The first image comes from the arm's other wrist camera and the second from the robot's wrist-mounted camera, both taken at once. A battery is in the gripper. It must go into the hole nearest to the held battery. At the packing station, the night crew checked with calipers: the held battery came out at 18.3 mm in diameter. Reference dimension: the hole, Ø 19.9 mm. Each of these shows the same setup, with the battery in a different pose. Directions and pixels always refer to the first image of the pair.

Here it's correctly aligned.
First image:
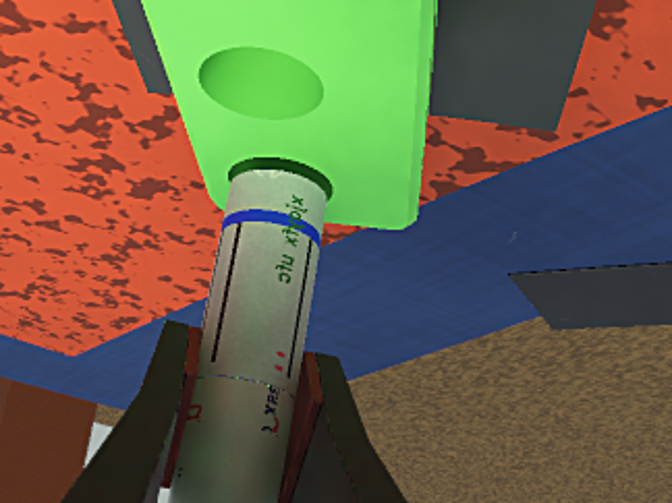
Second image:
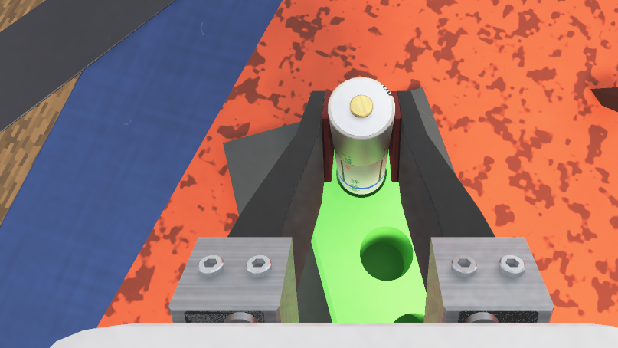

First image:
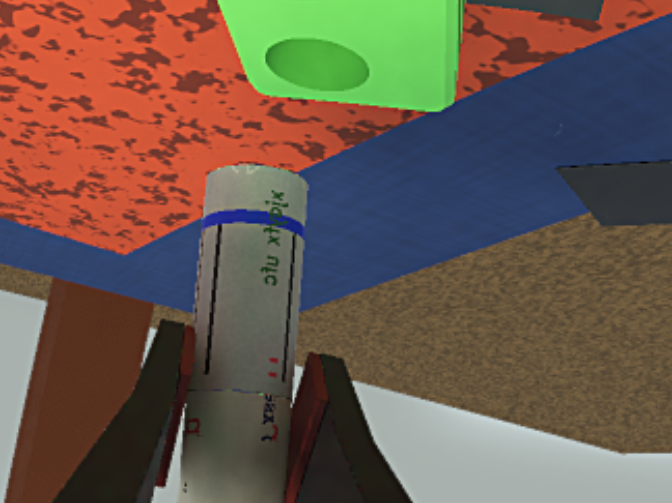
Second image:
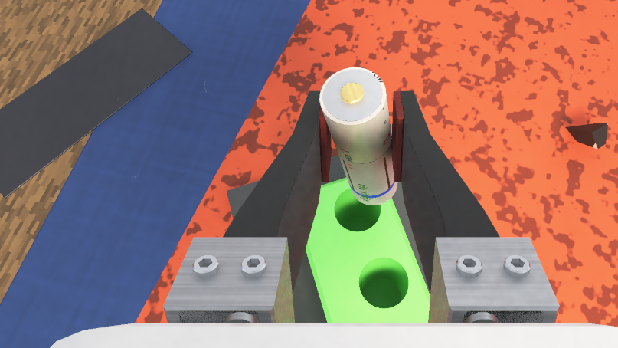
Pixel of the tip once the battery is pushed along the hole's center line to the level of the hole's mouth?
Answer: (280, 62)
